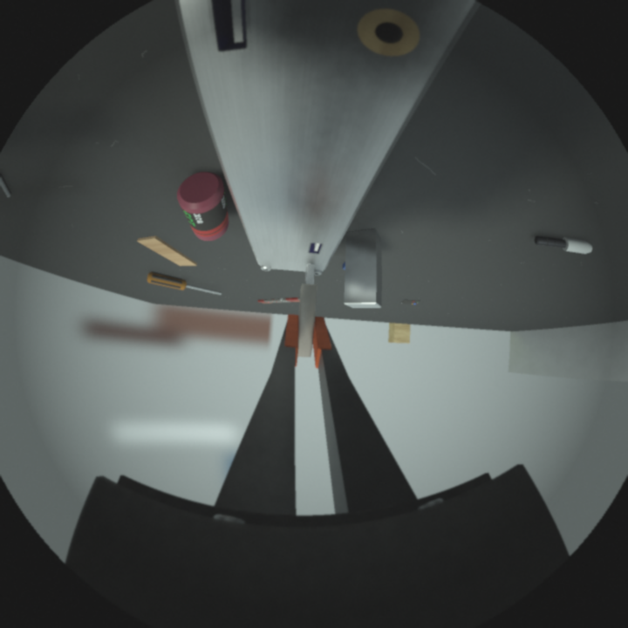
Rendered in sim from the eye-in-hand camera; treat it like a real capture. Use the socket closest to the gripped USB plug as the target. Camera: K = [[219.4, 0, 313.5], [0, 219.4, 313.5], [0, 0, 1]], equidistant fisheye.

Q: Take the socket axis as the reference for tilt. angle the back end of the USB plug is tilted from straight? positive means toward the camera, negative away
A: -6.3°
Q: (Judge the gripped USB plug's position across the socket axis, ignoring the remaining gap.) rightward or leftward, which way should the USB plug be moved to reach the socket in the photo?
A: rightward
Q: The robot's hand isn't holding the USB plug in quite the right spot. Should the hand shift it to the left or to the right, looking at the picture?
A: It should shift it to the right.
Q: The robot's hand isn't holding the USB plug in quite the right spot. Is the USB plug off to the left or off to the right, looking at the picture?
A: It's off to the left.
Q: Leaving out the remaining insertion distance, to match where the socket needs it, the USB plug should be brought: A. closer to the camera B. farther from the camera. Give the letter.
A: A
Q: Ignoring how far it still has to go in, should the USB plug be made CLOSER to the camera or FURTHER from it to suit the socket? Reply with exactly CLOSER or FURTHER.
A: CLOSER
